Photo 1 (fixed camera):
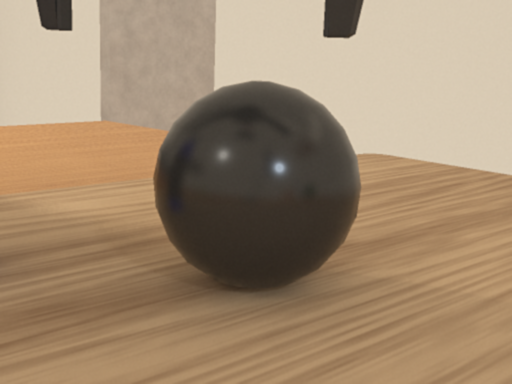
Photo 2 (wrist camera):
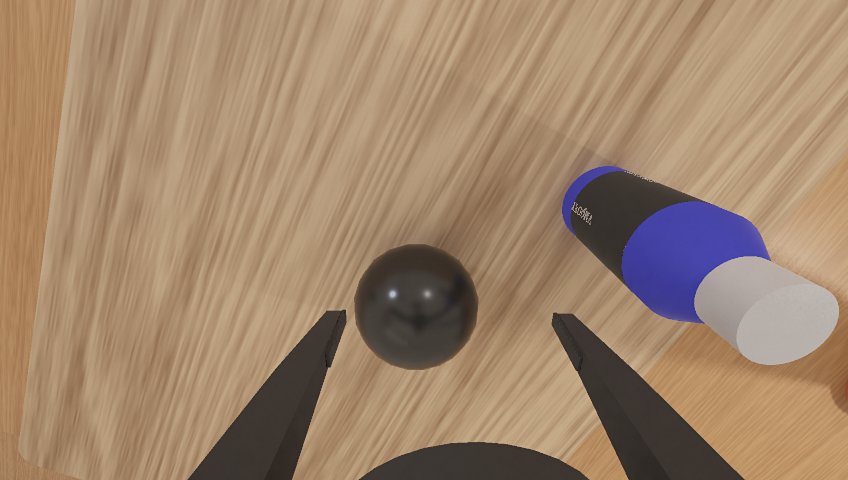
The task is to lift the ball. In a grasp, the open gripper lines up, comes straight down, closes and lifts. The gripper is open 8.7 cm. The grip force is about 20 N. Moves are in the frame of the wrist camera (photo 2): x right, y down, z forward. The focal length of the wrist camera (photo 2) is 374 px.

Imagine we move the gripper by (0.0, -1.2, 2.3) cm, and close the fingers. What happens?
A finger catches its edge, and pushes it aside.
